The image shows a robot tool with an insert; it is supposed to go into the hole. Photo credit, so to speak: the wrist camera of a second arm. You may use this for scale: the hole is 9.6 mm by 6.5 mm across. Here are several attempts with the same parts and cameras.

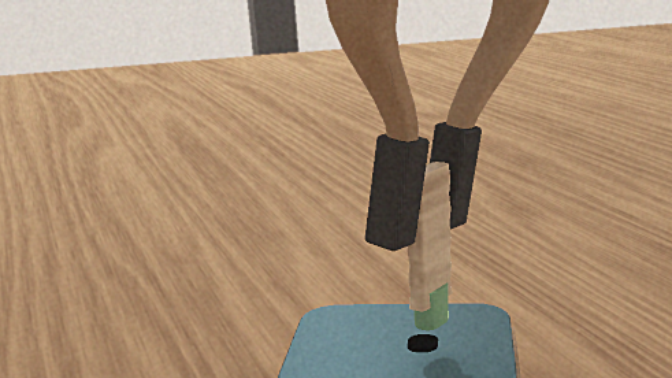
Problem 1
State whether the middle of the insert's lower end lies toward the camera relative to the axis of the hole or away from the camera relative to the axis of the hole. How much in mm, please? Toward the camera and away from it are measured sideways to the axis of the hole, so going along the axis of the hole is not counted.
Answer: toward, 1.8 mm
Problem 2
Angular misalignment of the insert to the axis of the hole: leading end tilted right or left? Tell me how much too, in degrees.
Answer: 0°
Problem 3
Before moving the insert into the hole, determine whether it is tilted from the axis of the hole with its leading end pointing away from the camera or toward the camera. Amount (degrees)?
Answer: 0°
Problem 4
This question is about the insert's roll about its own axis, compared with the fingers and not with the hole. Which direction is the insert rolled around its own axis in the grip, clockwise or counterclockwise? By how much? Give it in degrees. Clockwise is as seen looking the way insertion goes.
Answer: 0°
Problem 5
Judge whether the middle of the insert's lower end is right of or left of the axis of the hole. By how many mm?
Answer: right, 2.0 mm
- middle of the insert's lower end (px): (431, 322)
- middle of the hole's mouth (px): (422, 343)
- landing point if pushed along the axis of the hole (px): (432, 346)
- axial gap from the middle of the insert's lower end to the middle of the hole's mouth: 5.4 mm

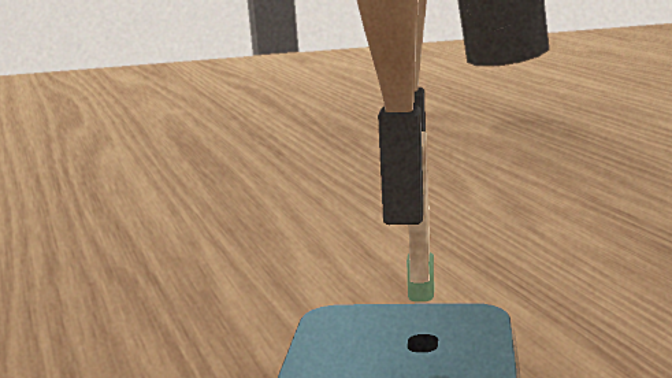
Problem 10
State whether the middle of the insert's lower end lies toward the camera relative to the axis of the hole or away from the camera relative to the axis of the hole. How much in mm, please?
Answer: 0.0 mm
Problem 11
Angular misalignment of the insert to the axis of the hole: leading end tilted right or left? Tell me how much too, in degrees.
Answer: 0°
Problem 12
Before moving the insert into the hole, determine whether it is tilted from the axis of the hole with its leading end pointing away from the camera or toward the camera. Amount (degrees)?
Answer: 0°
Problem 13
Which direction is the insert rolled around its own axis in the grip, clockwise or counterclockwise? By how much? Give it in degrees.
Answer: 0°
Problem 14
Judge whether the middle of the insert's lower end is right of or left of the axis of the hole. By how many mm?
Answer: 0.0 mm
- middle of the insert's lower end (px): (421, 294)
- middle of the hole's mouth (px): (422, 343)
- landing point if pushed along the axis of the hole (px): (422, 343)
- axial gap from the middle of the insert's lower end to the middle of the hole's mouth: 11.0 mm

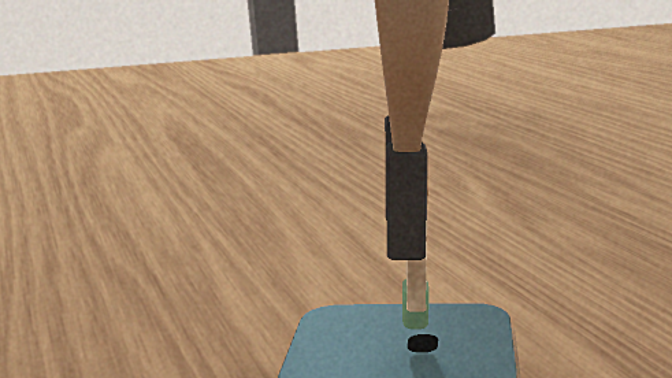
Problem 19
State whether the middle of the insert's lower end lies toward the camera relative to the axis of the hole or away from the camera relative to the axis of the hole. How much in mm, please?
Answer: away, 0.2 mm
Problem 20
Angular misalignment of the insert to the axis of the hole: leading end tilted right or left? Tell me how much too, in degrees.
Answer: left, 2°
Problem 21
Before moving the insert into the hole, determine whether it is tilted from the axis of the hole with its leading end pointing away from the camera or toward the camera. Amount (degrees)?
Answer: away, 3°
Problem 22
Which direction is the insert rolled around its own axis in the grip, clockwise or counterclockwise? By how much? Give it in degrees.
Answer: 0°
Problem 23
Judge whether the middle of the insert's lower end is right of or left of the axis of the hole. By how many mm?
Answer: left, 1.4 mm
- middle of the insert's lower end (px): (415, 321)
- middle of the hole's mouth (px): (422, 343)
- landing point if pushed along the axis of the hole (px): (416, 343)
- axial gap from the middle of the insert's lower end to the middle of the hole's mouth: 5.1 mm

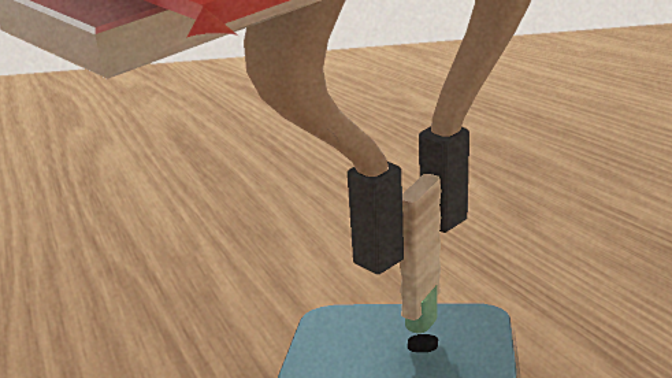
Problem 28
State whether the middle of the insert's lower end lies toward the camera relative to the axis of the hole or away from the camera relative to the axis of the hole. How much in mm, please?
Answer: away, 3.0 mm
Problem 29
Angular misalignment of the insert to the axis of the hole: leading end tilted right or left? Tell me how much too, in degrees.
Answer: left, 1°
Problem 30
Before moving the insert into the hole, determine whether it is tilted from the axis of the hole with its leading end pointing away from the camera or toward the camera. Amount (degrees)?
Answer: away, 14°
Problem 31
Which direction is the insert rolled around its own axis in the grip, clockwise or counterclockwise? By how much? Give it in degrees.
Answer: counterclockwise, 14°
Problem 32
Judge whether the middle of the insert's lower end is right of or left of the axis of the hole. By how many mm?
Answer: left, 0.1 mm
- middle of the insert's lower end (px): (421, 322)
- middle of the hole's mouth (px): (422, 343)
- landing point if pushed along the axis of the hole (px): (422, 337)
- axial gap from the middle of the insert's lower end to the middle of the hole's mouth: 3.6 mm

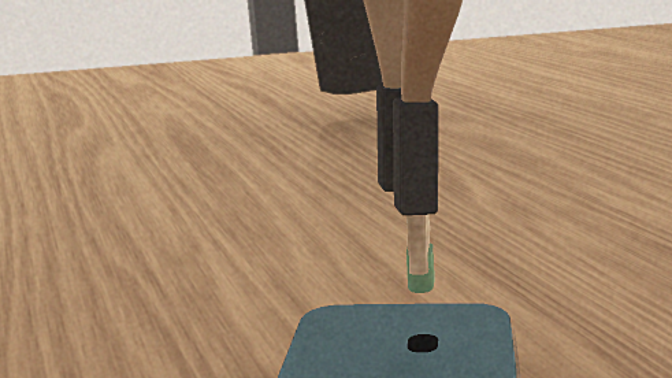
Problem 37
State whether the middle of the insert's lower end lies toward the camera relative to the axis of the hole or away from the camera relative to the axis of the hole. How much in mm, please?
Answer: away, 3.5 mm
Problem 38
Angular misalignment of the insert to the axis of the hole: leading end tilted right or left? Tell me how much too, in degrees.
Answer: right, 1°
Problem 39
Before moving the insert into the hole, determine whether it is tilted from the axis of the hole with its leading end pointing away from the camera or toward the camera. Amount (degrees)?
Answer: away, 3°
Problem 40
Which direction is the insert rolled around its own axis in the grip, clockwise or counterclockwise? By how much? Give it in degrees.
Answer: clockwise, 16°
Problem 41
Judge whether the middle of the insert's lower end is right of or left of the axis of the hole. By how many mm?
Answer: right, 0.1 mm
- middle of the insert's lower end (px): (421, 285)
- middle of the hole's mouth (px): (422, 343)
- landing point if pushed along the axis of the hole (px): (423, 336)
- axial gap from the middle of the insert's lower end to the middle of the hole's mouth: 11.7 mm

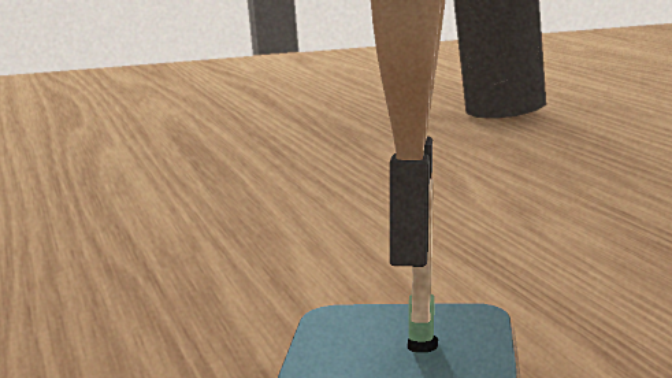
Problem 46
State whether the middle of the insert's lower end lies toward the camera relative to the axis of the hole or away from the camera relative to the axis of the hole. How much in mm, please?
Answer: away, 2.8 mm
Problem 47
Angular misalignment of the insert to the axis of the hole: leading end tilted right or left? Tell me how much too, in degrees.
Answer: left, 3°
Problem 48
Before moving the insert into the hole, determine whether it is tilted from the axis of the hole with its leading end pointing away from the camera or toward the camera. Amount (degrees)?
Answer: toward, 3°
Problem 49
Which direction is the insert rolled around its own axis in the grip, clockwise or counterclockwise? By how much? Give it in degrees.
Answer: 0°
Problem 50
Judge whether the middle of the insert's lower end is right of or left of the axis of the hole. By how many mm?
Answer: left, 0.3 mm
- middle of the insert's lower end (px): (421, 334)
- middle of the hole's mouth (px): (422, 343)
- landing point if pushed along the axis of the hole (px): (421, 337)
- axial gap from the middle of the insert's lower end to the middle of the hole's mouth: 0.7 mm

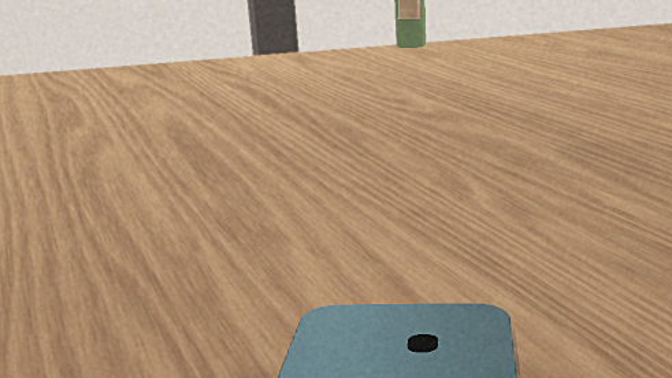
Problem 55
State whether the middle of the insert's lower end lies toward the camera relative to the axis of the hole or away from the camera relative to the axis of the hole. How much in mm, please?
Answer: toward, 0.3 mm
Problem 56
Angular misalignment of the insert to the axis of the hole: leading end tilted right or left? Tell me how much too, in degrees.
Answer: 0°
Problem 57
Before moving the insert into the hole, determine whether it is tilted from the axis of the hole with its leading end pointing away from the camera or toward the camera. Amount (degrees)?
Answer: 0°
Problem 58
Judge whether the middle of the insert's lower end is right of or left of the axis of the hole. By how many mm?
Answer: left, 0.4 mm
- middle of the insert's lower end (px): (411, 45)
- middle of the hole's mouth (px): (422, 343)
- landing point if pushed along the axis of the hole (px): (420, 343)
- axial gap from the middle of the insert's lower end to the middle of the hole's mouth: 60.3 mm

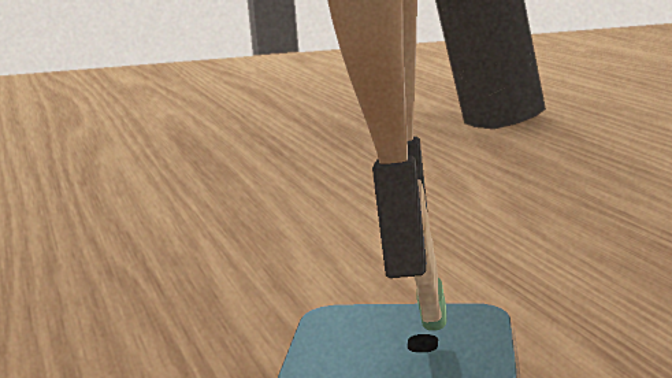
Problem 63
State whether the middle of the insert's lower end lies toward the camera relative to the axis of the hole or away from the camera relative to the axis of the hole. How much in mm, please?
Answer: away, 3.3 mm
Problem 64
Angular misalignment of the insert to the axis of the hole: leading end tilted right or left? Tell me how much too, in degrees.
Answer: right, 7°
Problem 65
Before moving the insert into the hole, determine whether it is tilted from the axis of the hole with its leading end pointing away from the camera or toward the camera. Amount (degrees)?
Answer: away, 23°
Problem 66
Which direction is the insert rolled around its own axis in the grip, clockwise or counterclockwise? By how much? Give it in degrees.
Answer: clockwise, 2°
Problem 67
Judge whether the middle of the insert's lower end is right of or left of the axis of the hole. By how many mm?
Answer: right, 2.6 mm
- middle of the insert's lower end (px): (434, 317)
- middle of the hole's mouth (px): (422, 343)
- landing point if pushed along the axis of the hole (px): (434, 336)
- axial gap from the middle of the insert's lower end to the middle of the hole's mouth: 4.5 mm
